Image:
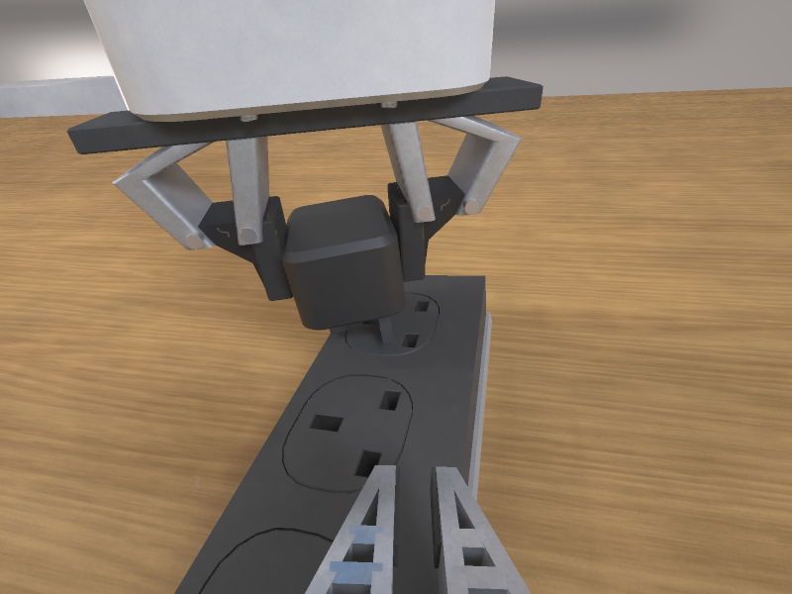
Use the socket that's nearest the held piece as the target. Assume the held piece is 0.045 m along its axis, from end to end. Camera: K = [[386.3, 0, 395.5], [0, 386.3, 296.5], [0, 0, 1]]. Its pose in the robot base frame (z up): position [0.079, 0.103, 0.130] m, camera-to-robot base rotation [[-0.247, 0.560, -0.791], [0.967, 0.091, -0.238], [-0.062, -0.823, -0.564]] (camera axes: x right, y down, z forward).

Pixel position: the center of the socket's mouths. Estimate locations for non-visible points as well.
[392, 320]
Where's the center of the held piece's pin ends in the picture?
[359, 326]
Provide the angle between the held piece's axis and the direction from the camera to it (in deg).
53
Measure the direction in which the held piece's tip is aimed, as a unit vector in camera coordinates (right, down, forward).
[0.12, 0.82, 0.55]
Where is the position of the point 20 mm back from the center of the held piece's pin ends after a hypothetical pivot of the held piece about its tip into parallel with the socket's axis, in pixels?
[349, 283]
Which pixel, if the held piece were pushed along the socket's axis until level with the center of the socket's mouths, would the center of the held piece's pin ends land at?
[360, 329]
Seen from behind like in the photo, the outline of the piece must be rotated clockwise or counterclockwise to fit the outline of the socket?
clockwise
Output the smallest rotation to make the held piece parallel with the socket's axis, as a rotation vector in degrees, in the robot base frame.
[1, 0, 0]
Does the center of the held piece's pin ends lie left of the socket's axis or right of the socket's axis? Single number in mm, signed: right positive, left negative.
-13.3
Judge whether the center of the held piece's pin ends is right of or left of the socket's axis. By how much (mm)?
13.3 mm left
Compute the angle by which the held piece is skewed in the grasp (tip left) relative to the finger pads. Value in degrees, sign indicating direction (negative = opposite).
-3
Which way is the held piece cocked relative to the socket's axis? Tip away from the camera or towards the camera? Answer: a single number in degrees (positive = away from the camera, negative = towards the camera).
1
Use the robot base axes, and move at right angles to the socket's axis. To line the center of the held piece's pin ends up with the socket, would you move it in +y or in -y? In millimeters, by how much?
11.7 mm +y
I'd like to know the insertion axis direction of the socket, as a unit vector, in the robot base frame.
[0.00, 0.08, -1.00]
